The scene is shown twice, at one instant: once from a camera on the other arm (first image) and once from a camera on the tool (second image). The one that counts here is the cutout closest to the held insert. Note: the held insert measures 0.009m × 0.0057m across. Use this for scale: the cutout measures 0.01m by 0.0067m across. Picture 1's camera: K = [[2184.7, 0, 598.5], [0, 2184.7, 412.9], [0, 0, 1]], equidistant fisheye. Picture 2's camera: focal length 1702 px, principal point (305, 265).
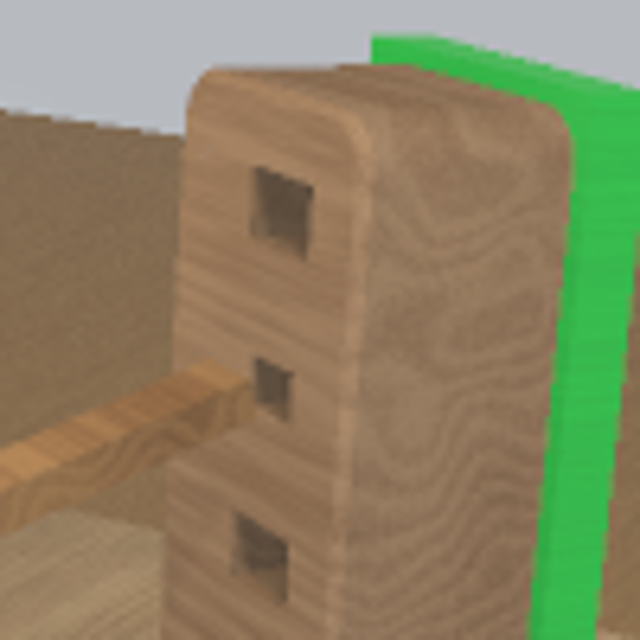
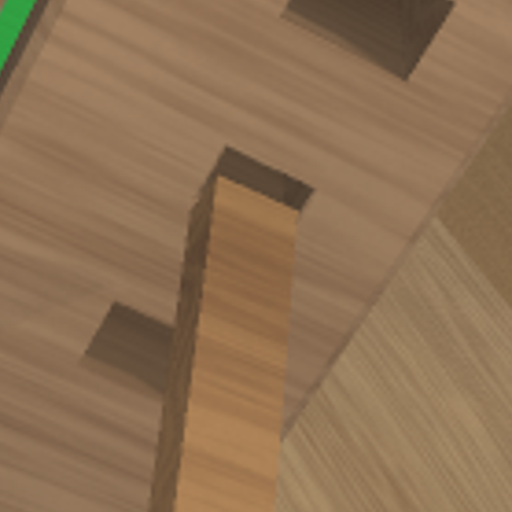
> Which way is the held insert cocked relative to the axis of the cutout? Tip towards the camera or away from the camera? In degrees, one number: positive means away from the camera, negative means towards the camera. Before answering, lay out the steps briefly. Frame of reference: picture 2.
Tip at (244, 210)
30 mm back along its center line: (217, 451)
If it were straight, that would be at (230, 383)
The difference has a component of 75.6 px away from the camera
At about 9.52 px/mm, that's 75.6 / 9.52 = 7.9 mm
Its rear end leans asin(7.9 / 30) = 15° that way, so its tip points towards the camera
Answer: -15

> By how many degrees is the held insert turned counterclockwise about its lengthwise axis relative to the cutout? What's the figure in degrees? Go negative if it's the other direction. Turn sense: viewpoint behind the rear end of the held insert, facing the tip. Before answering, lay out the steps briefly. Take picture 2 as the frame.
Across its tip, its midline runs from (203, 192) to (283, 228)
Matched to the cutout, that would run from (203, 193) to (284, 227)
So it's rolled about 2° clockwise
Answer: -2

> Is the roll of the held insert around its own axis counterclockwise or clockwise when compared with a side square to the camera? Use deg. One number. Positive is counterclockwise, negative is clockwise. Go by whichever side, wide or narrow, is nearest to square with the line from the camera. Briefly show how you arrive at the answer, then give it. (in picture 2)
Across its tip, its midline runs from (203, 192) to (283, 228)
Square to the camera, that would run from (198, 205) to (289, 215)
So it's rolled about 24° clockwise
Answer: -24

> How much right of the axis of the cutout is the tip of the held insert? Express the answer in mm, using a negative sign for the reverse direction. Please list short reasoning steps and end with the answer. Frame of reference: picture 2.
Tip at (244, 210), cutout at (254, 195)
Gap along the axis ≈ 4.8 mm
Pushed straight in, it lands at (246, 187)
Its miss has a component of 9.4 px left
Scale that way ≈ 9.86 px/mm
Offset = 9.4 / 9.86 = 1.0 mm
Answer: -1.0

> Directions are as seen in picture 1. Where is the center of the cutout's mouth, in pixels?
(269, 390)

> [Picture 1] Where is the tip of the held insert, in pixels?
(232, 388)

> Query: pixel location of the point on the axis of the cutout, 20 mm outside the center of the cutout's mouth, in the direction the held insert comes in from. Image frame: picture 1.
(129, 406)

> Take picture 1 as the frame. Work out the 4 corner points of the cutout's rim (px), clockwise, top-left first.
(250, 354), (291, 375), (288, 426), (247, 404)

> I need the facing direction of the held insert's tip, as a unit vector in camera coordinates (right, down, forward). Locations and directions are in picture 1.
[0.71, -0.36, 0.60]

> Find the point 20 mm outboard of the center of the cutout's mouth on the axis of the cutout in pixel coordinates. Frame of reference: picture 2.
(247, 299)

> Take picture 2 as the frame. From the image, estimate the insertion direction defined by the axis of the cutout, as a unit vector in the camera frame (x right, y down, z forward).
[0.01, -0.51, 0.86]

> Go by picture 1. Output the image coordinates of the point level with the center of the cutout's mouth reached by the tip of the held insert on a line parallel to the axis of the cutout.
(264, 385)
